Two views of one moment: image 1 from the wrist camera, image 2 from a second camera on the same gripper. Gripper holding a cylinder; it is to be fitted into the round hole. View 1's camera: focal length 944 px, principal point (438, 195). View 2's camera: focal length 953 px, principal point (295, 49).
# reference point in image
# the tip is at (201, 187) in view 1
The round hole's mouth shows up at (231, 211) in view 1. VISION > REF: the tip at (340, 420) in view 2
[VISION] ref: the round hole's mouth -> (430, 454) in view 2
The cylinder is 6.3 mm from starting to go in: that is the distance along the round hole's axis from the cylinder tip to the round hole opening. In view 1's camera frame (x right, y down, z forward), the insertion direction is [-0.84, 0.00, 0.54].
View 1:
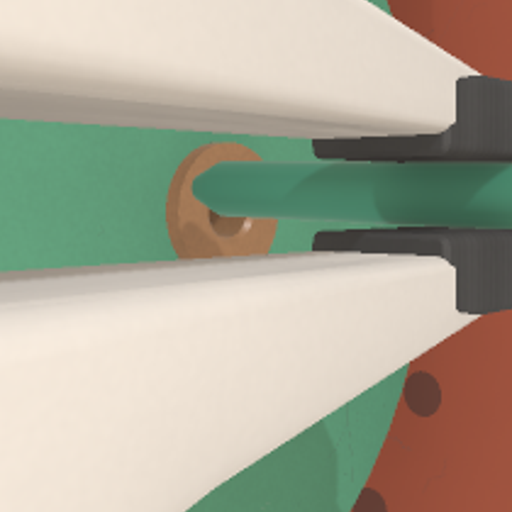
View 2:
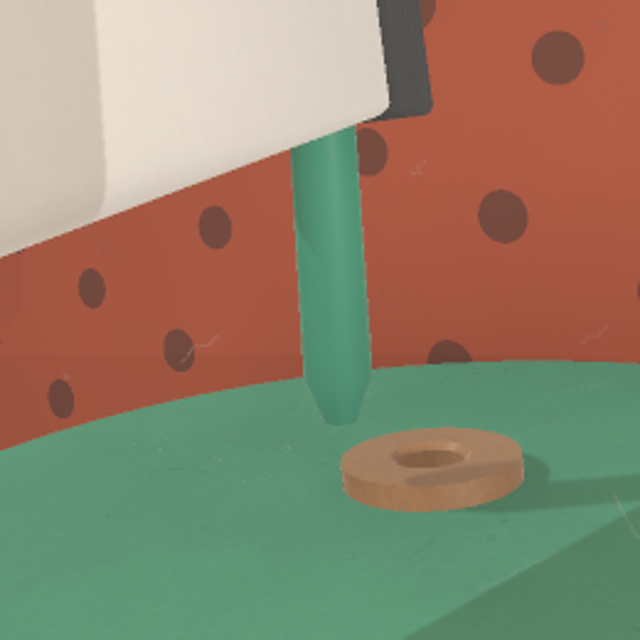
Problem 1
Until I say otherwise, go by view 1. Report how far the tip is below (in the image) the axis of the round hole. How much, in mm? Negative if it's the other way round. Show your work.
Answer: Tip at (201, 187), round hole at (231, 211)
Gap along the axis ≈ 6.3 mm
Pushed straight in, it lands at (166, 187)
Its miss has a component of 23.0 px toward the top of the picture
Scale that way ≈ 7.47 px/mm
Offset = 23.0 / 7.47 = 3.1 mm
Final answer: -3.1
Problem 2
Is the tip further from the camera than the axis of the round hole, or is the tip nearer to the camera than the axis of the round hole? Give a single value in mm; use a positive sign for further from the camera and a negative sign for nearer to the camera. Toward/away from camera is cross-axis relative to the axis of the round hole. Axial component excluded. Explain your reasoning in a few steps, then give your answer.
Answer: View 1: tip at (201, 187), round hole at (231, 211)
View 2: tip at (340, 420), round hole at (430, 454)
Let g be the gap along the axis, d the offset away from view 1's camera, and s the offset downward in view 1
s ≈ -3.1 mm
In view 1 it looks -3.7 mm out along the axis: 0.71 g + 0.71 d + 0.01 s = -3.7
In view 2 it looks 3.6 mm out along the axis: 0.96 g + 0.25 d - 0.14 s = 3.6
Solving: g = 6.3 mm, d = -11.4 mm
Final answer: -11.4
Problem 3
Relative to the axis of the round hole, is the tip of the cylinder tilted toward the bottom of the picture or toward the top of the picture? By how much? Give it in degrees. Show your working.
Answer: Tip at (201, 187)
30 mm back along its center line: (402, 193)
If it were straight, that would be at (397, 186)
The difference has a component of 6.8 px toward the bottom of the picture
At about 9.22 px/mm, that's 6.8 / 9.22 = 0.7 mm
Its rear end leans asin(0.7 / 30) = 1° that way, so its tip points toward the top of the picture
Final answer: 1° up
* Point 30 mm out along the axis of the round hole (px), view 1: (409, 213)
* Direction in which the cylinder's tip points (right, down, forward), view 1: [-0.86, -0.02, 0.51]
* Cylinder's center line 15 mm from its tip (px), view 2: (331, 266)
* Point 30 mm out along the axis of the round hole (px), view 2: (398, 171)
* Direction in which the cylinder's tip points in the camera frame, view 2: [0.06, 0.99, -0.13]
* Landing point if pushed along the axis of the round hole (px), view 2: (347, 487)
